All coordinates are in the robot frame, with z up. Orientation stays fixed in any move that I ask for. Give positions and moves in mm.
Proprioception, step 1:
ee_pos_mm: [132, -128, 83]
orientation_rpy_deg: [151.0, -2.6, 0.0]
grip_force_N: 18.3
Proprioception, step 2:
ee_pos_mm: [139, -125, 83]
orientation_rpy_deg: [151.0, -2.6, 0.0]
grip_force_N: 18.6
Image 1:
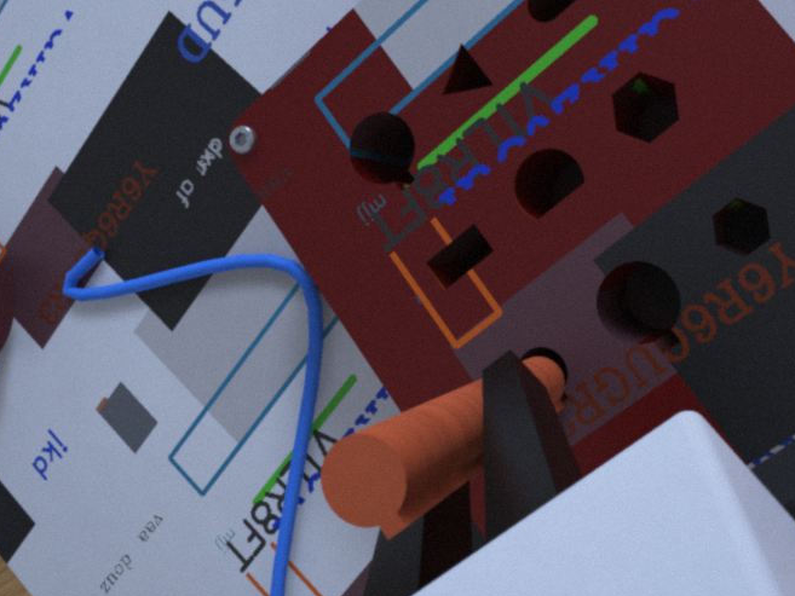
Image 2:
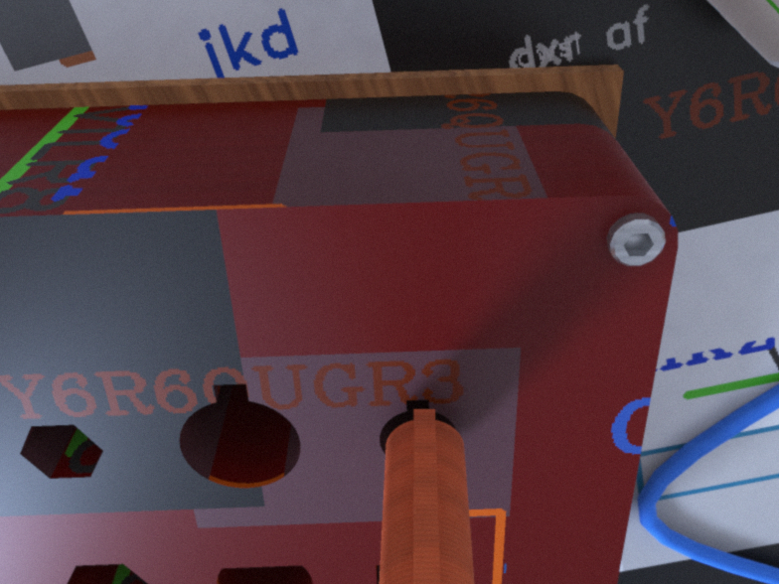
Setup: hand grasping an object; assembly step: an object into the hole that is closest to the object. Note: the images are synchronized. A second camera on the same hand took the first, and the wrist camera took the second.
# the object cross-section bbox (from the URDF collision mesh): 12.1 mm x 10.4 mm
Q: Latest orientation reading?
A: [151.0, -2.6, 0.0]

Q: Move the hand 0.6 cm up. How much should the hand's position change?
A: [0, 0, 6]

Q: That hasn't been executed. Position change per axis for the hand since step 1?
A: [7, 3, 0]

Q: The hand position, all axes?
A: [139, -125, 83]
